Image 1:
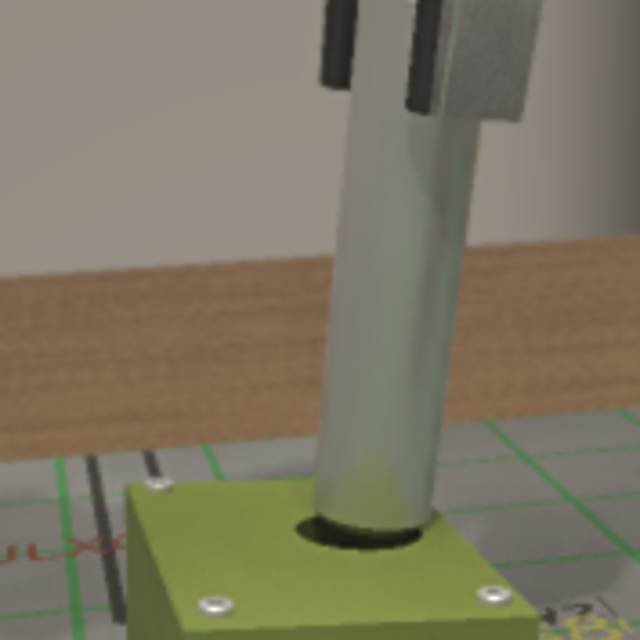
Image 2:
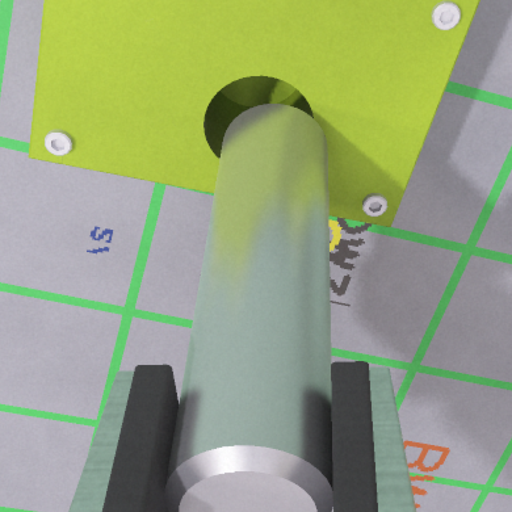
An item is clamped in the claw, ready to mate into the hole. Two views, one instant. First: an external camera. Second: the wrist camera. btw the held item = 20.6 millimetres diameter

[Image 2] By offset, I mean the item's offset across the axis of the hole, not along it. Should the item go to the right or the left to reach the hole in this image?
The left

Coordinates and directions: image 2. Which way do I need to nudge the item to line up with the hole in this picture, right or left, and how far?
Left, 3.0 mm

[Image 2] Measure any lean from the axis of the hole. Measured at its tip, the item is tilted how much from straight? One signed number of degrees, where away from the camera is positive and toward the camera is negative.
-2°

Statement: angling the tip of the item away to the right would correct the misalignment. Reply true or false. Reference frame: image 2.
false

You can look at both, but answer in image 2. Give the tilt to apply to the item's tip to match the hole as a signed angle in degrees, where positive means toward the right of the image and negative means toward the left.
-4°

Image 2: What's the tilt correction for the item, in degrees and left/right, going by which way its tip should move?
4° left

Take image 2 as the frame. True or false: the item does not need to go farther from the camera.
True

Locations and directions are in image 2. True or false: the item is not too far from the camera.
False

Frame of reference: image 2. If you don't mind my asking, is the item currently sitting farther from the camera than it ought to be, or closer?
farther
